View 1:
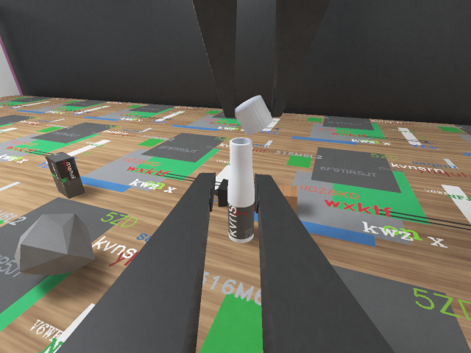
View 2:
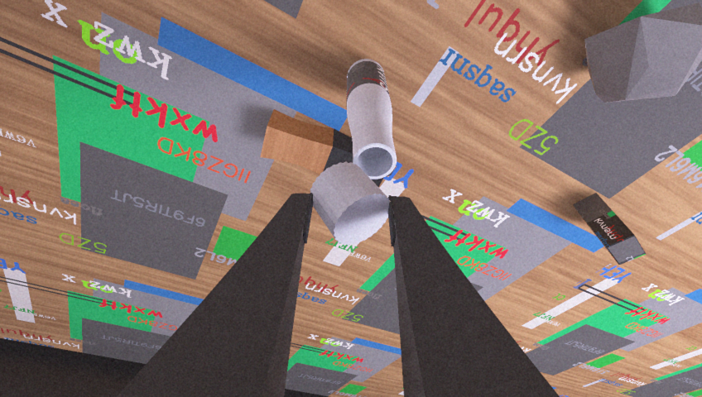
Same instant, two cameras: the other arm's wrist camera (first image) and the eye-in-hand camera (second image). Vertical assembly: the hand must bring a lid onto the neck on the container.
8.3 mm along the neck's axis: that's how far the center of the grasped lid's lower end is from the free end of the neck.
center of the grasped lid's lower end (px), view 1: (259,126)
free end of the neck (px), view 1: (241,141)
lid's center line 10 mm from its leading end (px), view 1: (252,114)
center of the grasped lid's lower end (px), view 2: (337,187)
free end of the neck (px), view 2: (374,162)
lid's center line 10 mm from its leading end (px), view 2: (350,204)
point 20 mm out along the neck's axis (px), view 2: (378,197)
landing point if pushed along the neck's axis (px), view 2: (337,173)
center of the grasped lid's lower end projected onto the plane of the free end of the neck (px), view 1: (258,137)
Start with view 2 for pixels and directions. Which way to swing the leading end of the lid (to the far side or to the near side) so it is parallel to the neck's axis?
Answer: far side
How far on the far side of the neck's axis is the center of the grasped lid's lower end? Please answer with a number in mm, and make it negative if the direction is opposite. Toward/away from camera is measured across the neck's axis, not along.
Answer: +5
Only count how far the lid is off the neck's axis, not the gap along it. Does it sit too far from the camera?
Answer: Yes.
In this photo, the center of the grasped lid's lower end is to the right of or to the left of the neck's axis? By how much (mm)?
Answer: 14 mm left
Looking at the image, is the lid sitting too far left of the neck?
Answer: Yes
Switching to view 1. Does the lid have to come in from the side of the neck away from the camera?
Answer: Yes
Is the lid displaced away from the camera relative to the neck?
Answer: Yes
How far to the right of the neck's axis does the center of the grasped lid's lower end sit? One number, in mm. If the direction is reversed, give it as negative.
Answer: +13
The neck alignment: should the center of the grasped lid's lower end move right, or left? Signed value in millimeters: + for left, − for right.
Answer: +13
